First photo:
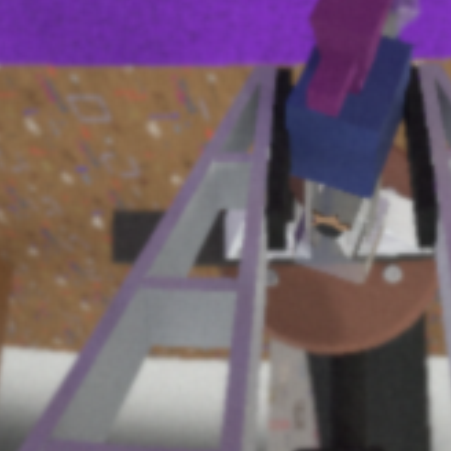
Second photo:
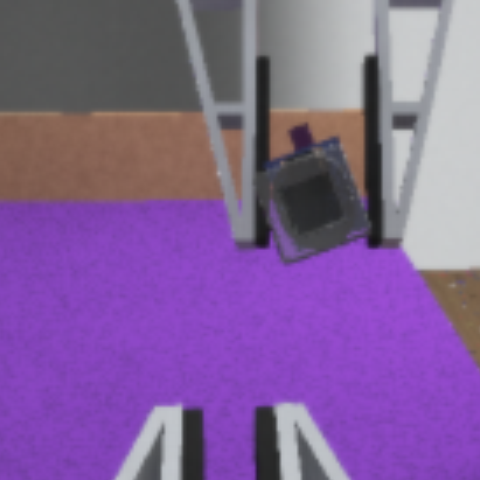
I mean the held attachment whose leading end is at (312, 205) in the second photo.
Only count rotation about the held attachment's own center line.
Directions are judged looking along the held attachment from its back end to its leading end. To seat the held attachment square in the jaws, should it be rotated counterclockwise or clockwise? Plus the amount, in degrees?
counterclockwise, 20°
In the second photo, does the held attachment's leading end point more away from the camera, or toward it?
toward
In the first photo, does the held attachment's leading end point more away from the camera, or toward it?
away
